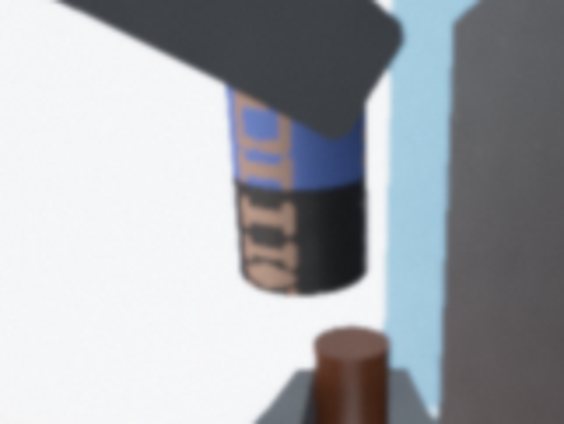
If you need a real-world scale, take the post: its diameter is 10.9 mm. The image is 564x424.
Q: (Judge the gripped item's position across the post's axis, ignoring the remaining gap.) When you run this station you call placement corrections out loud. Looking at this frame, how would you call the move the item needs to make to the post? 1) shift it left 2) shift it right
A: 2
